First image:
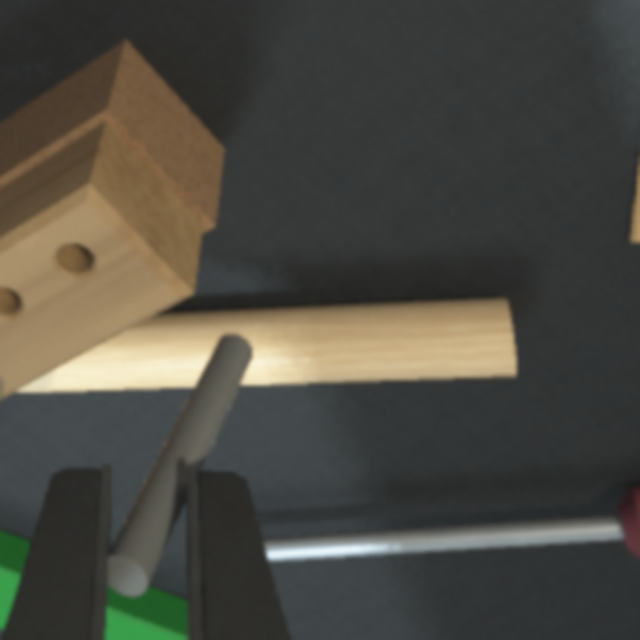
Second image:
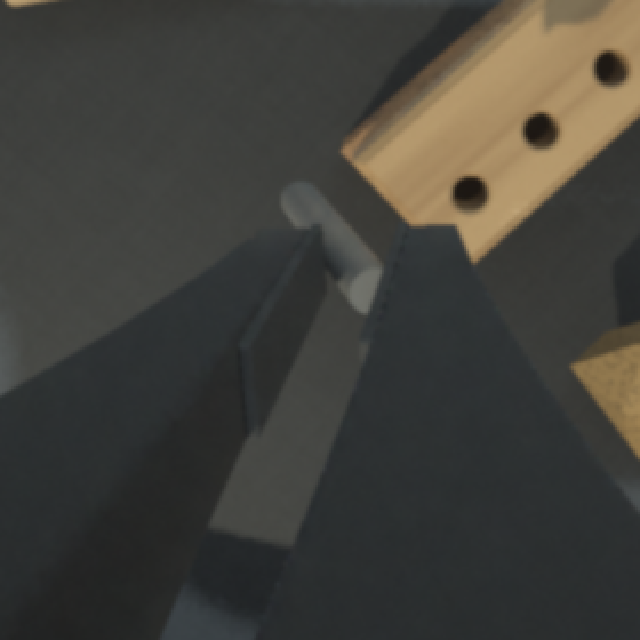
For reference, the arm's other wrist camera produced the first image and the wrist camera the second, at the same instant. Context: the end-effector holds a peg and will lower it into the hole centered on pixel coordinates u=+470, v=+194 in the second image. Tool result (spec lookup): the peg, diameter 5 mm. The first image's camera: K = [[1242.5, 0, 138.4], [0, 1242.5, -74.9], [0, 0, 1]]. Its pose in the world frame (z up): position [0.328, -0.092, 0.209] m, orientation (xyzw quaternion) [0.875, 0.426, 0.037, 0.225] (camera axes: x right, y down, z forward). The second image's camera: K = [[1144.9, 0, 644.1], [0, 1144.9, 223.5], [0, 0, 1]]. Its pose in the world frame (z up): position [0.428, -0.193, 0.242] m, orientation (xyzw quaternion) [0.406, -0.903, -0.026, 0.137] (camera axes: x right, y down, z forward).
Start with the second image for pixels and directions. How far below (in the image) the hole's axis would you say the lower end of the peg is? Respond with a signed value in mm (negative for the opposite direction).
-1.6
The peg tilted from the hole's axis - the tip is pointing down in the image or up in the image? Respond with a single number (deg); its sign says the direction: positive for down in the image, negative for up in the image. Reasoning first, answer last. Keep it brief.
Tip at (300, 199)
30 mm back along its center line: (352, 265)
If it were straight, that would be at (282, 238)
The difference has a component of 31.6 px down in the image
At about 8.99 px/mm, that's 31.6 / 8.99 = 3.5 mm
Its rear end leans asin(3.5 / 30) = 7° that way, so its tip points up in the image
So: -7
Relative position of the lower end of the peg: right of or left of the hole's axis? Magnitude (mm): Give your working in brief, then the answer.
Tip at (300, 199), hole at (470, 194)
Gap along the axis ≈ 12.2 mm
Pushed straight in, it lands at (305, 188)
Its miss has a component of 164.9 px left
Scale that way ≈ 7.02 px/mm
Offset = 164.9 / 7.02 = 23.5 mm
So: 23.5 mm left
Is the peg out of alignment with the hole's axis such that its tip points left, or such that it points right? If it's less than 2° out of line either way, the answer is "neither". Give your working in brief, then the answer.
Tip at (300, 199)
30 mm back along its center line: (352, 265)
If it were straight, that would be at (282, 238)
The difference has a component of 68.0 px right
At about 9.49 px/mm, that's 68.0 / 9.49 = 7.2 mm
Its rear end leans asin(7.2 / 30) = 14° that way, so its tip points left
So: Left
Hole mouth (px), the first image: (74, 260)
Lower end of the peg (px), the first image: (235, 349)
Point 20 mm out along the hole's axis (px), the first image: (47, 365)
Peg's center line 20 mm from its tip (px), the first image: (185, 450)
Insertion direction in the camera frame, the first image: [0.13, -0.42, 0.90]
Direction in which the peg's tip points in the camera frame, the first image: [0.36, -0.29, 0.89]
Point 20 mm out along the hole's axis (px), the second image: (483, 214)
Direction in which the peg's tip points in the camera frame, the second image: [-0.45, -0.26, 0.85]
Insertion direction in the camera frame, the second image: [-0.23, -0.16, 0.96]
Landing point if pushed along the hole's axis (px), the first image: (240, 286)
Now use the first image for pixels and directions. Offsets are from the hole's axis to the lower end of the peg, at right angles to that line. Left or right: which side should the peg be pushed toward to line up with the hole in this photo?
left
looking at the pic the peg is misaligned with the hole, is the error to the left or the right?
to the right
